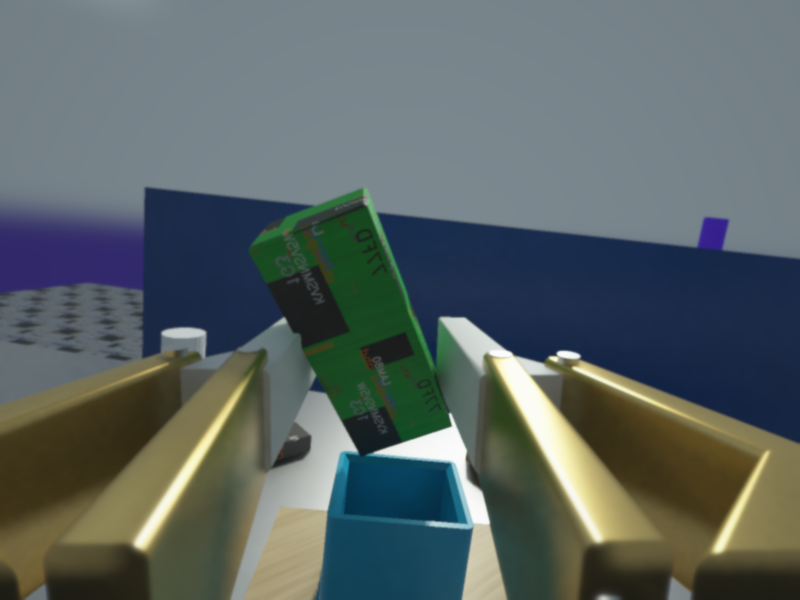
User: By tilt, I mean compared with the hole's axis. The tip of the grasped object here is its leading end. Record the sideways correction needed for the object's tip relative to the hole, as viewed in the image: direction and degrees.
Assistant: Left, 24.2°
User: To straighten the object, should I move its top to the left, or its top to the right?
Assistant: Top to the right
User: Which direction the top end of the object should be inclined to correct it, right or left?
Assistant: It should be inclined to the right.
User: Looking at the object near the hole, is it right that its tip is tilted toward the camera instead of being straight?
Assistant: No
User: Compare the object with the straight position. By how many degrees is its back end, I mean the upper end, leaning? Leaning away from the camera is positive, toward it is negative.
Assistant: -20.0°
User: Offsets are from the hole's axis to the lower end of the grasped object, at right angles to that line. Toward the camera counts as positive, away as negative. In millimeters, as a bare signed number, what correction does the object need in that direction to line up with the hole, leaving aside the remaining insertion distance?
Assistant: 12.2
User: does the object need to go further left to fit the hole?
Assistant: no
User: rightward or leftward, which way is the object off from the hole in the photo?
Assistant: leftward
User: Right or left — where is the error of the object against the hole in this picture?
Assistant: Left
